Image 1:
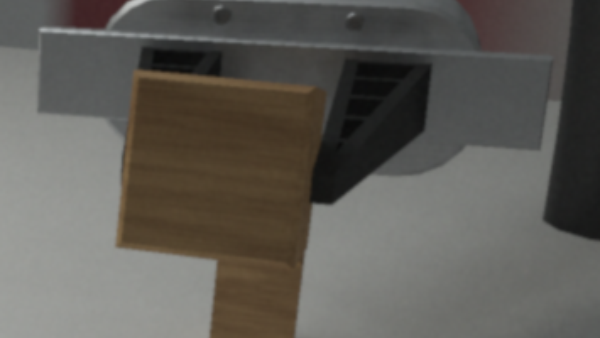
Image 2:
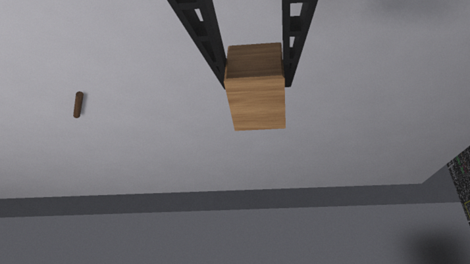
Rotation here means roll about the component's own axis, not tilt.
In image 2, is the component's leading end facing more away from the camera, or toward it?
Away

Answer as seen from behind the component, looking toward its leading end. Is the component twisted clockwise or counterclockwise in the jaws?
Counterclockwise

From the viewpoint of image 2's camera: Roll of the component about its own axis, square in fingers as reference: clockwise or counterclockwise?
Counterclockwise
